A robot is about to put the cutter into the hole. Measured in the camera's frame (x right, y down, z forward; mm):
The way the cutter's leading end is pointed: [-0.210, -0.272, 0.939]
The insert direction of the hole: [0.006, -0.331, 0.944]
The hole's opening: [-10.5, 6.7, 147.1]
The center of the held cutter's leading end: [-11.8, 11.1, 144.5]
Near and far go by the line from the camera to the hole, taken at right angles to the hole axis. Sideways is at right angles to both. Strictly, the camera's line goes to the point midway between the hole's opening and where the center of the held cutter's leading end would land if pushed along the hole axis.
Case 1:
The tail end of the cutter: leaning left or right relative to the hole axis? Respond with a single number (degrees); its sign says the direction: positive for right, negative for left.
12

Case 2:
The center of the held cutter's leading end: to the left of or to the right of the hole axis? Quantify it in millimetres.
0.6 mm left

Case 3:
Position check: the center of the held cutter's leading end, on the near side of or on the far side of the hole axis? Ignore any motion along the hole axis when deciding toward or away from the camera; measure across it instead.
Far side

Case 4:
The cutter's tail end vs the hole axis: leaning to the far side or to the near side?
Near side
